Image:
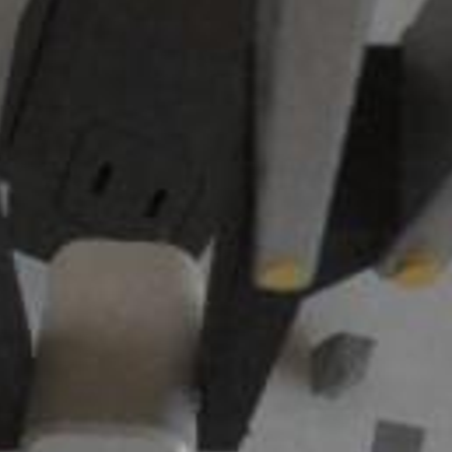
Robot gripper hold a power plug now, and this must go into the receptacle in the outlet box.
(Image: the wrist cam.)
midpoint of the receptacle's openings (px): (128, 193)
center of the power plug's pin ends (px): (133, 219)
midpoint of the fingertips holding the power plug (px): (115, 397)
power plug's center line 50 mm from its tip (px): (112, 407)
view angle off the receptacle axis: 36.6°
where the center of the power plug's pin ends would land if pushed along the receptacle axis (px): (134, 158)

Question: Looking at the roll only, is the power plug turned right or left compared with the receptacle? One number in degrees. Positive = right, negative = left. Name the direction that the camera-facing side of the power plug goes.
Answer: -24.8

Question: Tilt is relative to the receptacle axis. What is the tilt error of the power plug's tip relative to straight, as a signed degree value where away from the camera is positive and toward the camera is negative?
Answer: +4.1°

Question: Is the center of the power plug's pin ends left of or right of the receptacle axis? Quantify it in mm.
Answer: right, 1.0 mm

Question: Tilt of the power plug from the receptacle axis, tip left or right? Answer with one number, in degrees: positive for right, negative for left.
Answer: +3.7

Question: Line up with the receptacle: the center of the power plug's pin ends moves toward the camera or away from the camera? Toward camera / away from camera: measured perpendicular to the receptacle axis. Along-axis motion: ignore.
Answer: away

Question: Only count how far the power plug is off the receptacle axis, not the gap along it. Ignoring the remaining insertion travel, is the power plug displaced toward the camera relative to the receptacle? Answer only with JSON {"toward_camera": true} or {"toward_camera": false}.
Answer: {"toward_camera": true}
